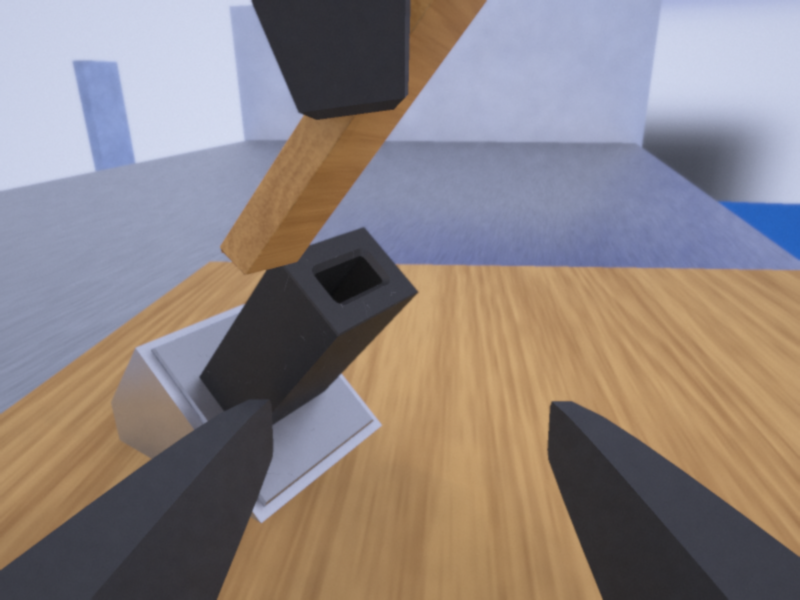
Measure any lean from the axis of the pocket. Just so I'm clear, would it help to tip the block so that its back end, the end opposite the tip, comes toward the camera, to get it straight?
Yes
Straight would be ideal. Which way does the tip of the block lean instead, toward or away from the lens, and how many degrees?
Toward the lens, 14.3°
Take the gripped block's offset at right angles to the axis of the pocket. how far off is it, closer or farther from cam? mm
closer, 25.1 mm
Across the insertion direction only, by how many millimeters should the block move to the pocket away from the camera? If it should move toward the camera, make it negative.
+25.1 mm
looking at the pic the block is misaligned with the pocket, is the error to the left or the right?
to the left
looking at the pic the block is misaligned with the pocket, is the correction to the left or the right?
to the right
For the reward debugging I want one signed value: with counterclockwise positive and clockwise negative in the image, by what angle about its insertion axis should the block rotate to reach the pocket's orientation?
-3.8°
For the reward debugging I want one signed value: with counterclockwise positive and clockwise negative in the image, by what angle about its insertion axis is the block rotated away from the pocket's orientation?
3.8°
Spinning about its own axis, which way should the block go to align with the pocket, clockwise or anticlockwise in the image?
It should go clockwise.
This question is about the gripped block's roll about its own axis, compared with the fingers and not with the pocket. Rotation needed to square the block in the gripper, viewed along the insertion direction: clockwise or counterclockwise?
Counterclockwise
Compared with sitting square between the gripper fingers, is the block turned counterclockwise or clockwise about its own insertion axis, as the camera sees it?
Clockwise
